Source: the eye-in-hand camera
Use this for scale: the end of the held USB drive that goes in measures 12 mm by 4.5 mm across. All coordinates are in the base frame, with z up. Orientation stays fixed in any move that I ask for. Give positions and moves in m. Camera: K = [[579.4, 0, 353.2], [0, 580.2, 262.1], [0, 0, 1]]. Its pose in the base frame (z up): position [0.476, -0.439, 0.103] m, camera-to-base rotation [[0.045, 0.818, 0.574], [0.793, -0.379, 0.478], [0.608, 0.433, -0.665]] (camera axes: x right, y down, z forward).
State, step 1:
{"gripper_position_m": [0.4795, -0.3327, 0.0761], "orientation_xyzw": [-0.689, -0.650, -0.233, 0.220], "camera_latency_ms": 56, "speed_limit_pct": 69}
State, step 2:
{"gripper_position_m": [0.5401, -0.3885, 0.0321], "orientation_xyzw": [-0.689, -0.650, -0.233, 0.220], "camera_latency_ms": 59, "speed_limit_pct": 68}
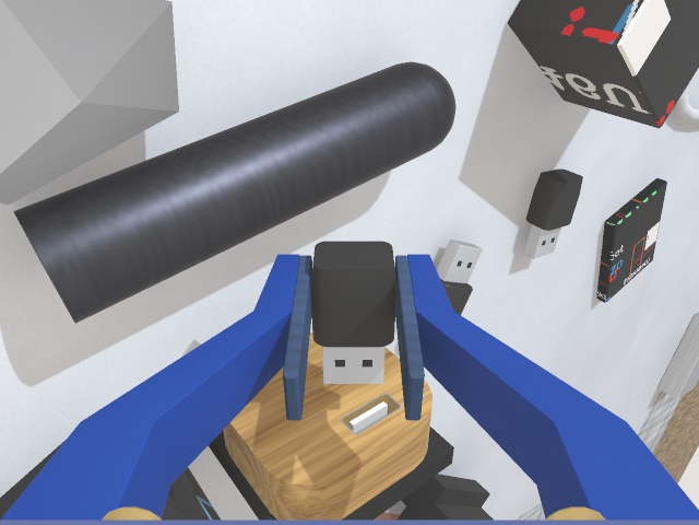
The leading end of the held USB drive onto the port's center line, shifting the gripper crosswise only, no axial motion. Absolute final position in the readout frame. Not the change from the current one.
[0.5403, -0.3844, 0.0331]

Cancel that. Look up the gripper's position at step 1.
[0.4795, -0.3327, 0.0761]
